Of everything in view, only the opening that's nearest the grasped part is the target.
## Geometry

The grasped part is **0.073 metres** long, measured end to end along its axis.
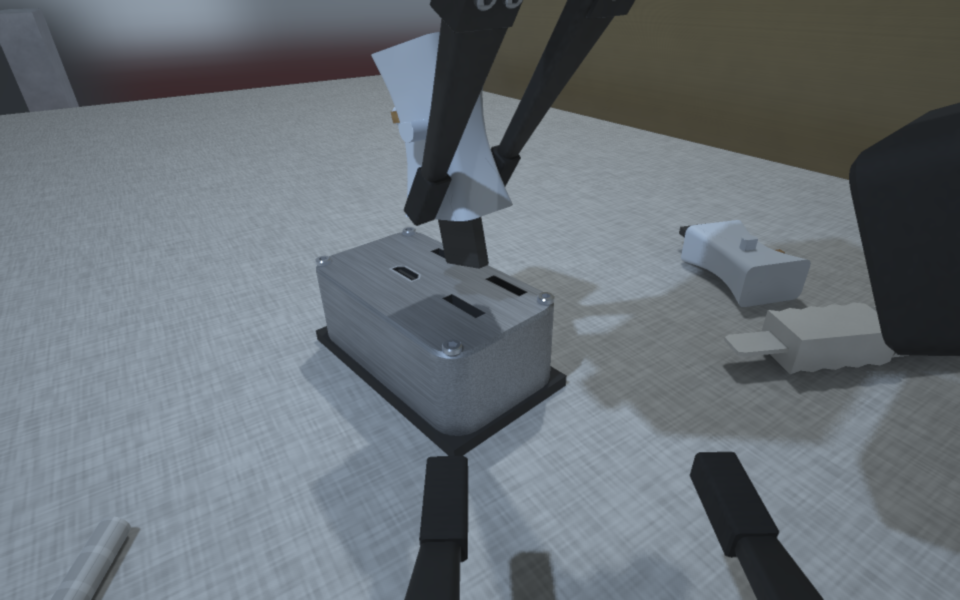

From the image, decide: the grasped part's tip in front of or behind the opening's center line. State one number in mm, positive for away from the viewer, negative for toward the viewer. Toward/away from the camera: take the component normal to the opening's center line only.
1.9
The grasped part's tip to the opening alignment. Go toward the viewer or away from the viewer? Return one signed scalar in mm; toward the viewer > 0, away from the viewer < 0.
1.9
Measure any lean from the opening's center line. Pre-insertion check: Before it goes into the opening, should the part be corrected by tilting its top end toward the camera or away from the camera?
Its top end should be tilted 10.8° toward the camera.
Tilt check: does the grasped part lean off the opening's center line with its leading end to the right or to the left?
right
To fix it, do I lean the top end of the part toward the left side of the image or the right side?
Right side
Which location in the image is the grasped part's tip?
[467, 264]
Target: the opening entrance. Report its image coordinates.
[463, 305]
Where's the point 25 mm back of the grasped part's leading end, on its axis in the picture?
[454, 194]
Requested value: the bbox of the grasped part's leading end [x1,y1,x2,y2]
[447, 259, 488, 268]
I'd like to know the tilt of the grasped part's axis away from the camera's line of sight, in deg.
74.1
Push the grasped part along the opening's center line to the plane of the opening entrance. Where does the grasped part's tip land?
[468, 302]
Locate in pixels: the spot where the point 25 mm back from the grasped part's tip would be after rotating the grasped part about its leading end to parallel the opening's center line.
[464, 197]
